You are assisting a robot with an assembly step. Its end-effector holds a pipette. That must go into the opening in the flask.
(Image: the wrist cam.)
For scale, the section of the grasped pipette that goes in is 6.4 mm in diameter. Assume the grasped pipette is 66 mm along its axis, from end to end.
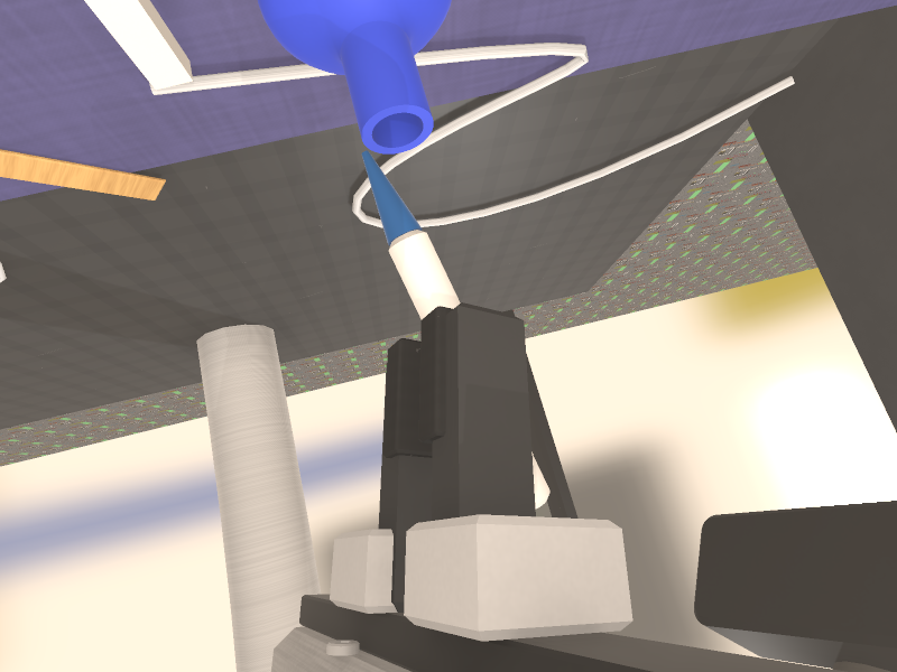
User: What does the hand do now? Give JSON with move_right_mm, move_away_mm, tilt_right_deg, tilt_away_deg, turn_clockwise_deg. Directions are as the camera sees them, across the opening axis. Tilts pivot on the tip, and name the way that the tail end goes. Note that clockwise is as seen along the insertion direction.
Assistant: {"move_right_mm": 6.3, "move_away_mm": -1.0, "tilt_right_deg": -10, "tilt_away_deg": -14, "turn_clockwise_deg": 0}
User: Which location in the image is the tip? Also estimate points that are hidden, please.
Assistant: x=364, y=152
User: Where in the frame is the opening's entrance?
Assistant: x=397, y=131
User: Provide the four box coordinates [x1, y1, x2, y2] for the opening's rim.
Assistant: [372, 112, 423, 147]
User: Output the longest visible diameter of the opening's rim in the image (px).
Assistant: 53
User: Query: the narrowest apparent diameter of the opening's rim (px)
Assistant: 33
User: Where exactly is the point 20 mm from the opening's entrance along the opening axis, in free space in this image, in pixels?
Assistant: x=427, y=236
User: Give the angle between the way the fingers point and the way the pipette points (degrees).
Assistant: 34
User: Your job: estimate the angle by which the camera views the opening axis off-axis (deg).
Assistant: 54
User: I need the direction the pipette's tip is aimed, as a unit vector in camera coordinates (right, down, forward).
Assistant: [-0.43, -0.90, 0.00]
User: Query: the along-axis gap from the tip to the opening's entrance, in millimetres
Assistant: 1.7
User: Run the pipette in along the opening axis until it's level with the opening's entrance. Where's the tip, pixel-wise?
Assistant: x=362, y=144
